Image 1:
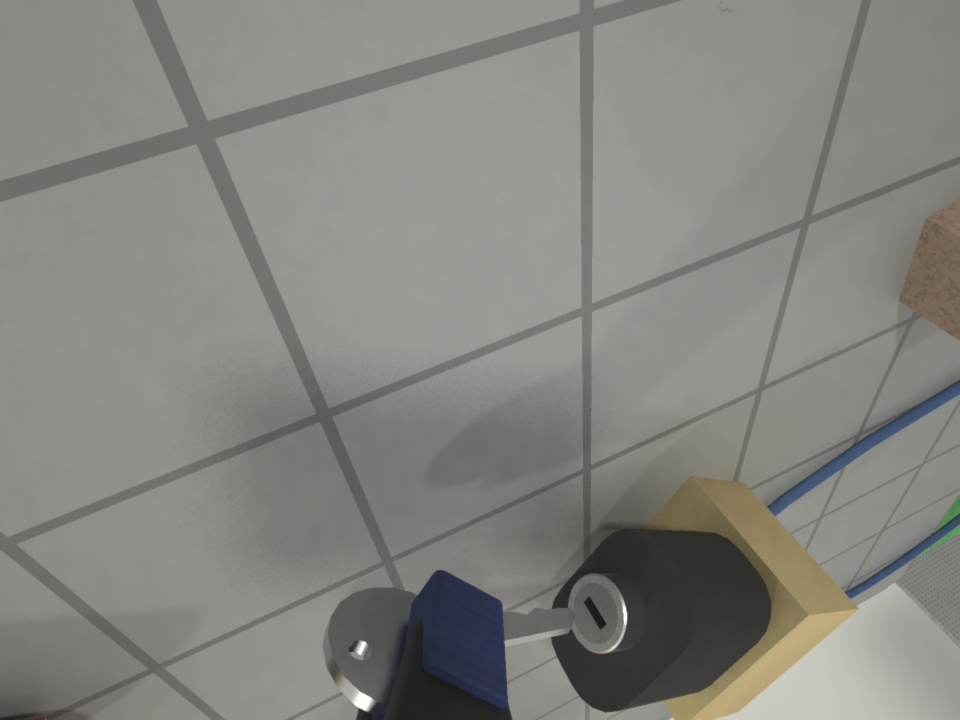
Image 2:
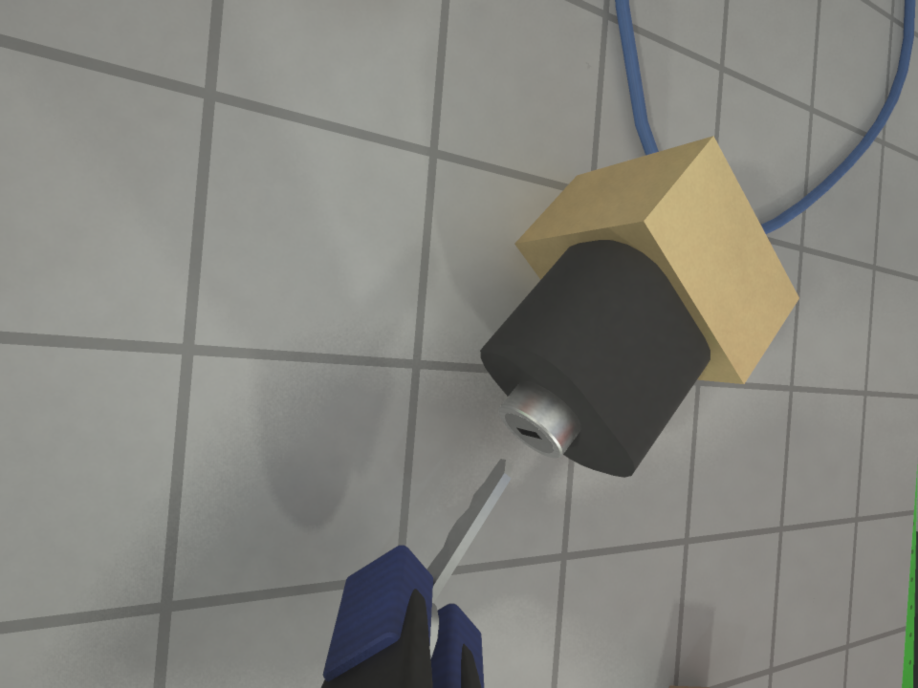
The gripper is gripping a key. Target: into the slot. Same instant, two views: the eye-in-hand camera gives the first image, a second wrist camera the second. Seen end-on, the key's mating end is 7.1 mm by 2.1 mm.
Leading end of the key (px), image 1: [570, 614]
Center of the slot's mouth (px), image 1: [594, 612]
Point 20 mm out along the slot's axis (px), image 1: [533, 618]
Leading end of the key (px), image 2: [506, 461]
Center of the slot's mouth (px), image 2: [528, 433]
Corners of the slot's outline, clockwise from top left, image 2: [515, 427], [536, 432], [542, 439], [521, 434]
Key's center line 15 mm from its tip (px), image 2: [468, 521]
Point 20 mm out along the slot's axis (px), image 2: [473, 504]
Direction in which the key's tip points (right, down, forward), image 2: [0.55, -0.77, 0.33]
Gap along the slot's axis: 8.3 mm
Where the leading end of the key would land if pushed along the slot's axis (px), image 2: [528, 433]
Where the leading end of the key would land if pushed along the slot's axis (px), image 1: [594, 612]
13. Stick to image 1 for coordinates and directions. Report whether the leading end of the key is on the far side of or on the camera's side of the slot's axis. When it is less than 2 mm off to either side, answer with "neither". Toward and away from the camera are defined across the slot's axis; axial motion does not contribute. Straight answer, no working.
neither
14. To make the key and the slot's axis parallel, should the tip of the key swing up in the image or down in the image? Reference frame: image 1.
Down
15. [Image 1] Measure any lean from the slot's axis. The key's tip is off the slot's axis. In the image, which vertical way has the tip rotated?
Up
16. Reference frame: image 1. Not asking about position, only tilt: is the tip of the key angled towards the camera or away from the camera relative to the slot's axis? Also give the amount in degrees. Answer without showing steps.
4 degrees towards
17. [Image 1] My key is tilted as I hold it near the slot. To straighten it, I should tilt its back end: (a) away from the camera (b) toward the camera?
b
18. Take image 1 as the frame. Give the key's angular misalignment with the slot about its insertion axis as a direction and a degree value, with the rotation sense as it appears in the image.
anticlockwise 6 deg
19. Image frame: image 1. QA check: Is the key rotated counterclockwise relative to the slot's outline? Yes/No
Yes
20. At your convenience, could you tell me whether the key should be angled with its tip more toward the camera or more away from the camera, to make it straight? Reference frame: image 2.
Away
